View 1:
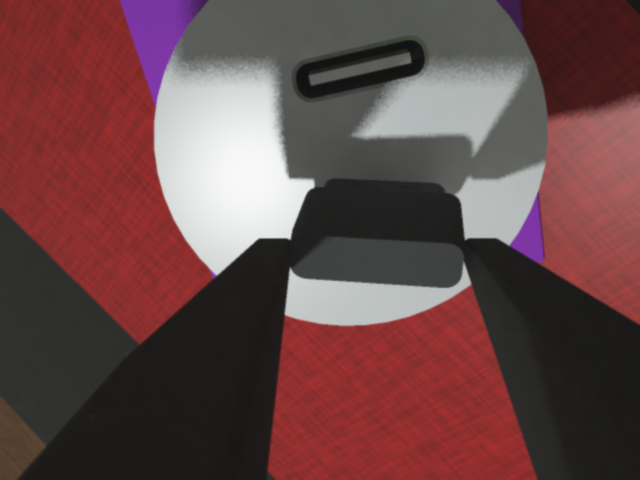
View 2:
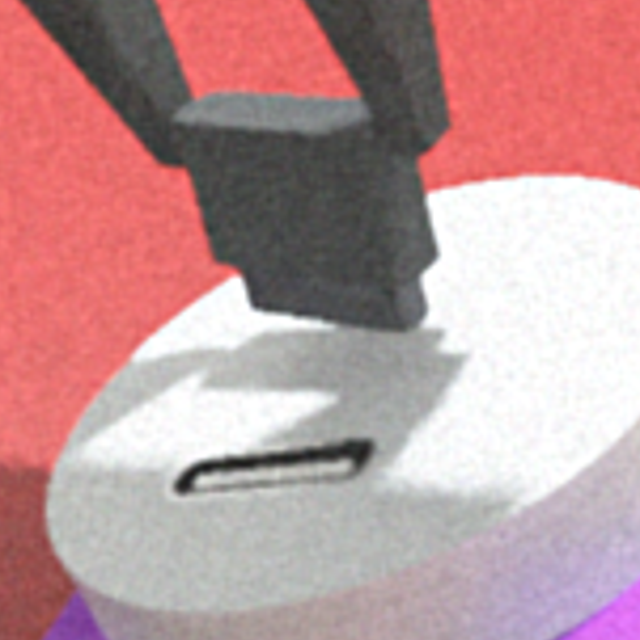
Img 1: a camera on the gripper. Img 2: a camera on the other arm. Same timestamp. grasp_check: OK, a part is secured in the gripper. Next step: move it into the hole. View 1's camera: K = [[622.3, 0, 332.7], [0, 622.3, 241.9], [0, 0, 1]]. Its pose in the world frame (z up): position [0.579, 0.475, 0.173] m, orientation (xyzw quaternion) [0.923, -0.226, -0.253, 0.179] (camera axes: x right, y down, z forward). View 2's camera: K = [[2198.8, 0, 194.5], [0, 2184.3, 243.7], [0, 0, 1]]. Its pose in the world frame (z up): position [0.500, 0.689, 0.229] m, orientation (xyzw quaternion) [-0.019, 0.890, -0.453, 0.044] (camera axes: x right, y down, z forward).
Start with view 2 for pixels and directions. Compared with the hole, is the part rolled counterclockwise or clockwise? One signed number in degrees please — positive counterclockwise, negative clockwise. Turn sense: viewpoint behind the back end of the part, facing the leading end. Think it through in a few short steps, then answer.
Across its leading end, its midline runs from x=255, y=298 to x=425, y=322
Matched to the hole, that would run from x=244, y=309 to x=436, y=310
So it's rolled about 13° clockwise
Answer: -13

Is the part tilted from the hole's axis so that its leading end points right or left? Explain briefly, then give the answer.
Leading end at x=337, y=310
30 mm back along its center line: x=286, y=118
If it were straight, that would be at x=250, y=130
The difference has a component of 37.9 px right
At about 7.46 px/mm, that's 37.9 / 7.46 = 5.1 mm
Its back end leans asin(5.1 / 30) = 10° that way, so its leading end points left
Answer: left

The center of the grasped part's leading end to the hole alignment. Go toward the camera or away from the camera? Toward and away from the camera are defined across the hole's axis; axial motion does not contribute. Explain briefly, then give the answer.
Leading end at x=337, y=310, hole at x=268, y=469
Gap along the axis ≈ 4.7 mm
Pushed straight in, it lands at x=351, y=337
Its miss has a component of 81.8 px away from the camera
Scale that way ≈ 3.49 px/mm
Offset = 81.8 / 3.49 = 23.4 mm
Answer: toward

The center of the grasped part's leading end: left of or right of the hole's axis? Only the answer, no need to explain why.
right
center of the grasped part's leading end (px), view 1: x=383, y=195
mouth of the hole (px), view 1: x=359, y=69
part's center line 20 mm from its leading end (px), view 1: x=378, y=235
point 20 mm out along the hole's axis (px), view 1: x=363, y=84
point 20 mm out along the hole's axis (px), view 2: x=204, y=348
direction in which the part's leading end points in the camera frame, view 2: [0.26, 0.87, 0.41]
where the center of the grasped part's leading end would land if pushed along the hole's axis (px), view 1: x=382, y=188
